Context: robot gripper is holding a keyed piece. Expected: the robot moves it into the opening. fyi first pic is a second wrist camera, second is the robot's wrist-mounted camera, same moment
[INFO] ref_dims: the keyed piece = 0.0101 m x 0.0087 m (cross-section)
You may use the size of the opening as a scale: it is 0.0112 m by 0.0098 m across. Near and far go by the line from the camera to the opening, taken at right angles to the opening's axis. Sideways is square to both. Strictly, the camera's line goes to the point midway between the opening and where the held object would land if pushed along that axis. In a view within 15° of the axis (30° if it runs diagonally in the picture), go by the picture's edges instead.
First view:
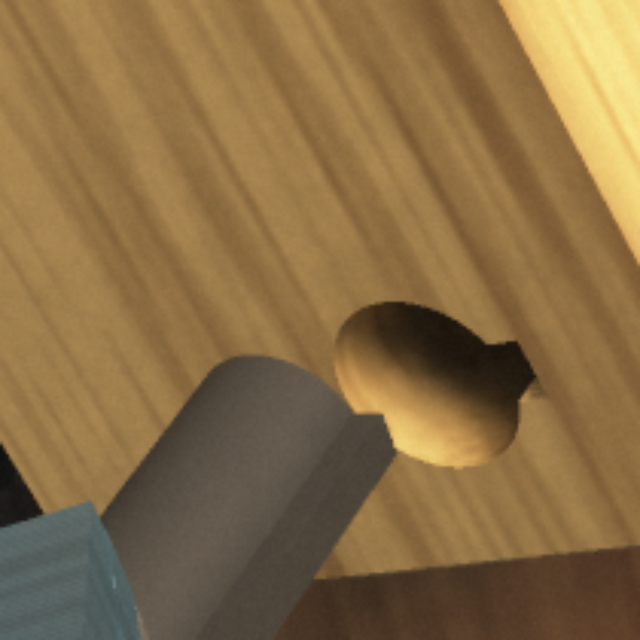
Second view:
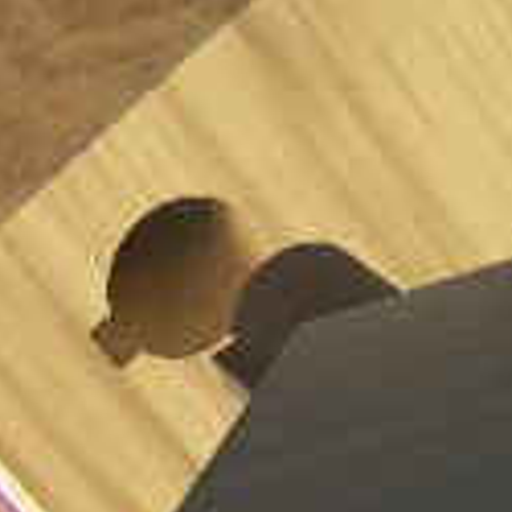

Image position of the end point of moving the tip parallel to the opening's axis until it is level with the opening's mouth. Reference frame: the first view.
[349, 343]

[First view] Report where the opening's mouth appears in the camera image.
[425, 385]

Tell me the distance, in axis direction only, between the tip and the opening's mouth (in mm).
7.0 mm

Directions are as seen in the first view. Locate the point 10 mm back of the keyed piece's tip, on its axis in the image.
[185, 566]

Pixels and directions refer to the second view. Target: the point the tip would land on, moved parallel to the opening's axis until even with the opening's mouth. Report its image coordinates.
[250, 277]

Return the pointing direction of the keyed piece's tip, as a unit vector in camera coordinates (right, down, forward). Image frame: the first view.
[0.49, -0.53, 0.69]

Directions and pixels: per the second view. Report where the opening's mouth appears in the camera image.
[185, 277]

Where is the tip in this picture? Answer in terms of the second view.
[303, 316]

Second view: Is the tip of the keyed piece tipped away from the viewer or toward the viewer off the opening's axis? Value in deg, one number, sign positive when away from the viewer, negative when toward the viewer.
0.7

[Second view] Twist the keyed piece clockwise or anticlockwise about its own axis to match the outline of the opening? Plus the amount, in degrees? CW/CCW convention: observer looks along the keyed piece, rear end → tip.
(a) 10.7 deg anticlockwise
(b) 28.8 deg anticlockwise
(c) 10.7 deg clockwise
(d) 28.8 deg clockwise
a

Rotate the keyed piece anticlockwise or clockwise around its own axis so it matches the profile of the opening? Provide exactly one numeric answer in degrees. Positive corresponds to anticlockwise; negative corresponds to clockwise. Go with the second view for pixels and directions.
10.7

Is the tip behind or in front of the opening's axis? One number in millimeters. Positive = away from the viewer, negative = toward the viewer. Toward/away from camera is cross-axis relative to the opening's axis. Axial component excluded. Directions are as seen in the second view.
3.6

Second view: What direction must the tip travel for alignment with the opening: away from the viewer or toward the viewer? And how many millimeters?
toward, 3.6 mm

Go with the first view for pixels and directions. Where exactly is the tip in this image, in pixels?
[282, 430]

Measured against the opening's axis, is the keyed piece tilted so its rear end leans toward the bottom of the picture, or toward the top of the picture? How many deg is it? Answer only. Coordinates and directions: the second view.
down, 1.5 deg

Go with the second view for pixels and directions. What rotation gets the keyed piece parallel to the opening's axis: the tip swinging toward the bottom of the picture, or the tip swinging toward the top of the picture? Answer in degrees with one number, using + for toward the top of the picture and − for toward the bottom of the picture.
-1.5
